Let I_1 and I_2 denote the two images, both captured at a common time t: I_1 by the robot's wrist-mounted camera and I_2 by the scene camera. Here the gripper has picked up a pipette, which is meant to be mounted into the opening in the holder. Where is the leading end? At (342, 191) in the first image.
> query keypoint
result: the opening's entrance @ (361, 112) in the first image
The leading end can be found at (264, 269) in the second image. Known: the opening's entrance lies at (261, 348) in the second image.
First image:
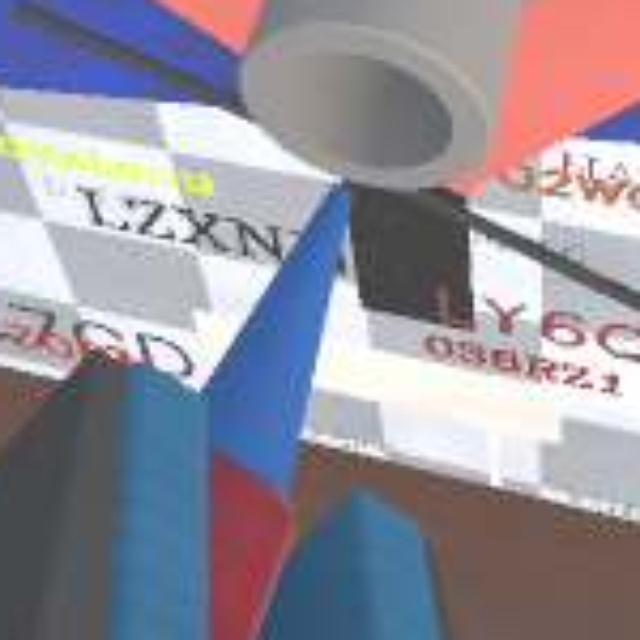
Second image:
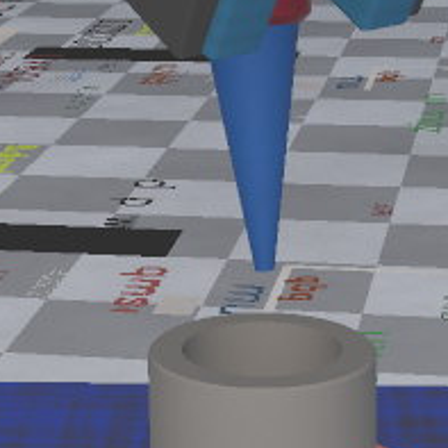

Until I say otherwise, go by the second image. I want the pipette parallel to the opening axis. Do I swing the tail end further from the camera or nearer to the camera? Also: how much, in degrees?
8° nearer
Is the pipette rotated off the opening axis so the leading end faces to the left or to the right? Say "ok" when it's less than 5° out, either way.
ok
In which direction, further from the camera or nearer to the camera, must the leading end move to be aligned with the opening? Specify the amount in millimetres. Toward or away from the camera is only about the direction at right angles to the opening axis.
0.5 mm further
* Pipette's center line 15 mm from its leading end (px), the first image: (280, 341)
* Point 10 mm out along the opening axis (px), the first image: (336, 200)
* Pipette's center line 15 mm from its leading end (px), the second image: (256, 133)
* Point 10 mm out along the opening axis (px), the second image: (260, 261)
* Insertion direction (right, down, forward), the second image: [0.03, 0.98, 0.21]
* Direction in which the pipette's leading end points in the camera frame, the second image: [0.06, 1.00, 0.08]
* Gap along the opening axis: 9.2 mm
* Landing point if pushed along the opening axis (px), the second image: (265, 349)
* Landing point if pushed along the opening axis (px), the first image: (365, 110)
